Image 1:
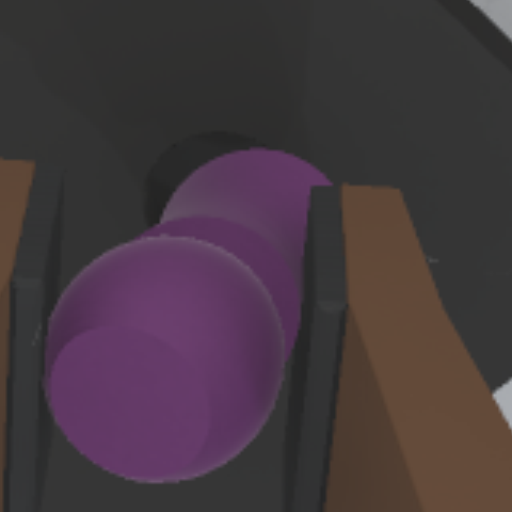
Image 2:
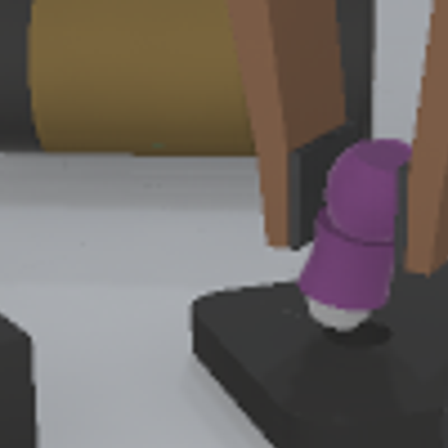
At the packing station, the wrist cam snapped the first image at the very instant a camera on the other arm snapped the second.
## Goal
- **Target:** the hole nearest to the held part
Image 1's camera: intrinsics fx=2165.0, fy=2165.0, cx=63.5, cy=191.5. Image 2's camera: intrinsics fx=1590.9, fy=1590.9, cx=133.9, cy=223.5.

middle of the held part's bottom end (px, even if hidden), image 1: x=273, y=215
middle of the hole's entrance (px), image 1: x=219, y=202
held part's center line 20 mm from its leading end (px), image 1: x=193, y=319
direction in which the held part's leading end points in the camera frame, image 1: [0.38, -0.38, 0.84]
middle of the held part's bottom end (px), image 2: x=334, y=314
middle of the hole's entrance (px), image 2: x=357, y=333
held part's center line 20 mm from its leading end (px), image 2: x=364, y=222
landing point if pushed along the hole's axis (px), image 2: x=334, y=330
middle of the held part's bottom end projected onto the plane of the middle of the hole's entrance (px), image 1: x=273, y=198
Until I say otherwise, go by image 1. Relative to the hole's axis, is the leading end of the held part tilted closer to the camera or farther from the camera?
farther
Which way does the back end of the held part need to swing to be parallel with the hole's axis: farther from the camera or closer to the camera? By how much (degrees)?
3° farther
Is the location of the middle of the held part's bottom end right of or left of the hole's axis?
right
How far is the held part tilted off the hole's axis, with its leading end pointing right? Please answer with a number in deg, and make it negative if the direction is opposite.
17
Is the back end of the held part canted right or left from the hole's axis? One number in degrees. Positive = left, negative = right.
17
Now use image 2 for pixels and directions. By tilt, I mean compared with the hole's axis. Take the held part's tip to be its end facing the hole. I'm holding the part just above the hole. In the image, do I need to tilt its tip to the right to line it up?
Yes
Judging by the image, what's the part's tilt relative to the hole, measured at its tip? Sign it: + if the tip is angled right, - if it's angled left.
-15°
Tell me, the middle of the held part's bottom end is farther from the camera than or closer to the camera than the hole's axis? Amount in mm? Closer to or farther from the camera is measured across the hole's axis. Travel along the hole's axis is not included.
1.2 mm farther
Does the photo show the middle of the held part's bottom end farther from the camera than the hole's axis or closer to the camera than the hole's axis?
farther
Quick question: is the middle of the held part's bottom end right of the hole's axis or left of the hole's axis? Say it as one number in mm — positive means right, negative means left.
-4.3
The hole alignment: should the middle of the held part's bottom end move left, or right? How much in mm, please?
4.3 mm right
